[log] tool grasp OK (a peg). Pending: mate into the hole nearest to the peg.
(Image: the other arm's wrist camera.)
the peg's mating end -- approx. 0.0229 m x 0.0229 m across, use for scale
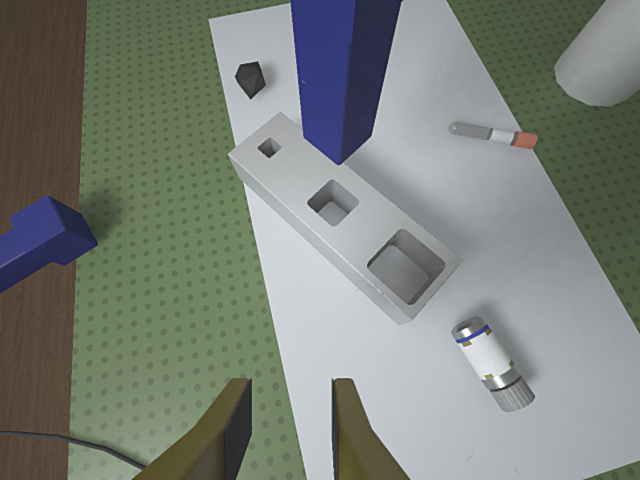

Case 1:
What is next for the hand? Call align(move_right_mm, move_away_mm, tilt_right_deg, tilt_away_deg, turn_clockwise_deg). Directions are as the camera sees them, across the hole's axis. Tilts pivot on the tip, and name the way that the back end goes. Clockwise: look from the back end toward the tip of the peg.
align(0.0, 0.0, 0, 0, 0)

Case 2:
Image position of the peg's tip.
[337, 135]

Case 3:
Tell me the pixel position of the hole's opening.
[333, 202]

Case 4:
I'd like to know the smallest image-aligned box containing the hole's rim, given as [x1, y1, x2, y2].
[305, 177, 361, 228]

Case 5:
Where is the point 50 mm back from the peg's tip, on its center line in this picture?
[344, 30]

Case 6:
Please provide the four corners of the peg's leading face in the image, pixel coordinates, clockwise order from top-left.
[301, 136], [336, 106], [373, 134], [338, 166]

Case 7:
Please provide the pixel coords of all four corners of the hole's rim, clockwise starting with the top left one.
[305, 202], [332, 177], [361, 201], [334, 228]

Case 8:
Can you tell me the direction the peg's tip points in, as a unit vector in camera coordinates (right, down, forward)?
[0.01, 0.33, 0.94]

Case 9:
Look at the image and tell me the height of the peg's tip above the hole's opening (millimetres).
69.0 mm

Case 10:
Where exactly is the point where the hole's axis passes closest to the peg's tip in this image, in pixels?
[337, 135]

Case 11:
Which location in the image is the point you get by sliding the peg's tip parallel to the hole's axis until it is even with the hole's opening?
[333, 202]

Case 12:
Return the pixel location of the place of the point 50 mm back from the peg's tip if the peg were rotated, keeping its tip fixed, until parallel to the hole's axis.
[344, 31]
